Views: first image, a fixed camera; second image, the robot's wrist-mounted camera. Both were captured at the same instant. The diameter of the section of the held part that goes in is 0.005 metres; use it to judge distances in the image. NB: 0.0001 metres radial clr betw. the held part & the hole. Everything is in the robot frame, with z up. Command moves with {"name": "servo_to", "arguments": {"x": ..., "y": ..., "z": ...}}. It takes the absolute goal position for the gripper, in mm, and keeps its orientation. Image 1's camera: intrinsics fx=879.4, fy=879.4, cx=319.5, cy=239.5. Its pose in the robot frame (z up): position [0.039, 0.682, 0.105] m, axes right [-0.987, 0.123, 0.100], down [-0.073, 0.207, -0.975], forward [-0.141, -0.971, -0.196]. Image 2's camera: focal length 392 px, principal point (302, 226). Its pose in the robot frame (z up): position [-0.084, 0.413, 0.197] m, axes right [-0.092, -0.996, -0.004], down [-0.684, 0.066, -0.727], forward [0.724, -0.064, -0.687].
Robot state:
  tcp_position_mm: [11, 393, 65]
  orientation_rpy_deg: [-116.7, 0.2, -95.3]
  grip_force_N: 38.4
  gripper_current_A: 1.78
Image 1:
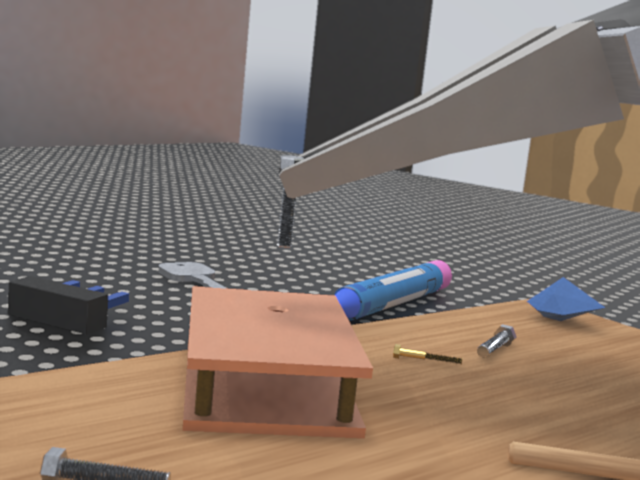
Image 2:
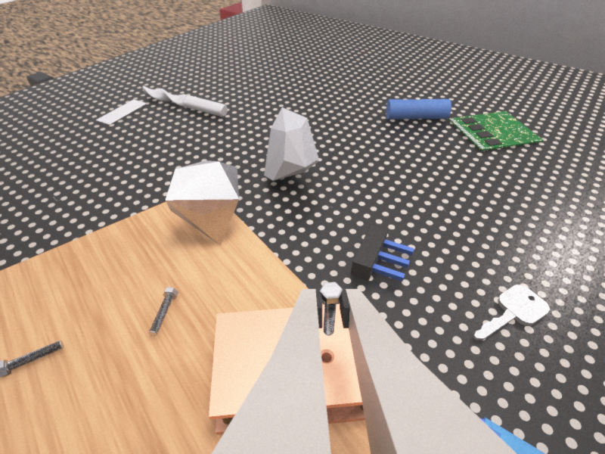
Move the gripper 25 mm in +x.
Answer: {"name": "servo_to", "arguments": {"x": 36, "y": 393, "z": 65}}

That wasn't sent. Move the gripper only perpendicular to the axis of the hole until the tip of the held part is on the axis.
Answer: {"name": "servo_to", "arguments": {"x": 11, "y": 393, "z": 65}}

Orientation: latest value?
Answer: [-116.7, 0.2, -95.3]
